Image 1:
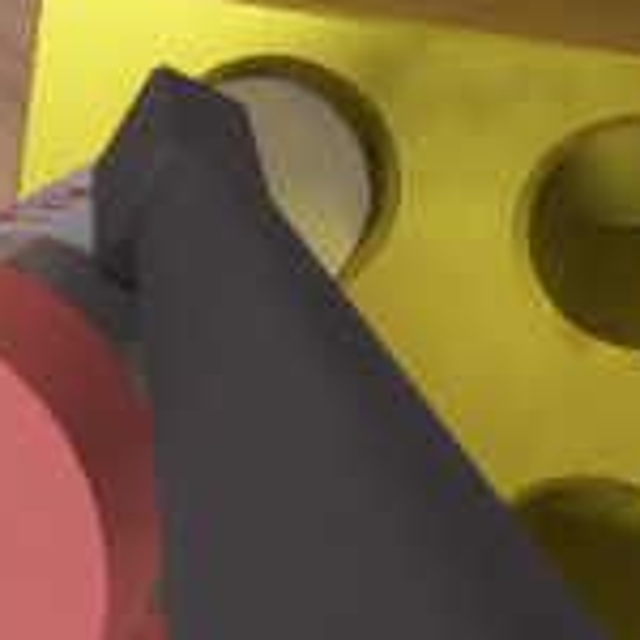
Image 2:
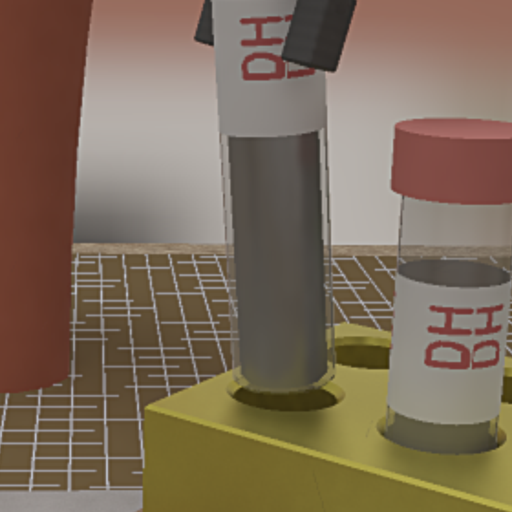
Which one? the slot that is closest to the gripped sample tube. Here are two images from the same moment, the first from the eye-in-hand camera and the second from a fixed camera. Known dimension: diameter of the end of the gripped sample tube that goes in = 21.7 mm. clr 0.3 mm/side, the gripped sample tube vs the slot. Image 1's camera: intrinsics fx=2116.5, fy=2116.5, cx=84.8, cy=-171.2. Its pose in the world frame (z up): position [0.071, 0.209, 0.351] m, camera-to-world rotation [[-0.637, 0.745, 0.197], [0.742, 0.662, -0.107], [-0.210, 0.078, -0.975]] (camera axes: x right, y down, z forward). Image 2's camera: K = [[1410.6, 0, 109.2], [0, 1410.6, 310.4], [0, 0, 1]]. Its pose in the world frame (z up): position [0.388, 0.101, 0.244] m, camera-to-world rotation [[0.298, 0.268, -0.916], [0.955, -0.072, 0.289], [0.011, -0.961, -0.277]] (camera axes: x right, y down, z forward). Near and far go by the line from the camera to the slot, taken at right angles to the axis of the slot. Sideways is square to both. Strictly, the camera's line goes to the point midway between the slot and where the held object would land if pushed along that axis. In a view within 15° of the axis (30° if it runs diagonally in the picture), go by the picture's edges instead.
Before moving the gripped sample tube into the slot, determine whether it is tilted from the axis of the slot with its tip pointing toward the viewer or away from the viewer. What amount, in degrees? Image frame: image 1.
2° away
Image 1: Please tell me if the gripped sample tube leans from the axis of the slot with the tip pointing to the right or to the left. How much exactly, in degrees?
5° right
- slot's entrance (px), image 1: [273, 179]
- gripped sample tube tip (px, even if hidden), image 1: [260, 186]
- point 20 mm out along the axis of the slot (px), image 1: [246, 231]
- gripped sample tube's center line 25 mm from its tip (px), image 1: [207, 235]
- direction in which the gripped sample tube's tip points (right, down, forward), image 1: [0.26, -0.01, 0.96]
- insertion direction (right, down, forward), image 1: [0.21, -0.08, 0.97]
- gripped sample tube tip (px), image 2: [284, 378]
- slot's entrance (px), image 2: [285, 391]
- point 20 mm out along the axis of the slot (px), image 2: [289, 301]
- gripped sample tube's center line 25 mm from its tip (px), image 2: [279, 265]
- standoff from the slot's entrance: 3.1 mm
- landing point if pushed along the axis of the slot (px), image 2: [283, 392]
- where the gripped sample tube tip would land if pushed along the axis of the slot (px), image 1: [264, 179]
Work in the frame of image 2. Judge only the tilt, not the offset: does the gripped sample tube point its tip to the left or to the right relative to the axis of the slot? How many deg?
5° right
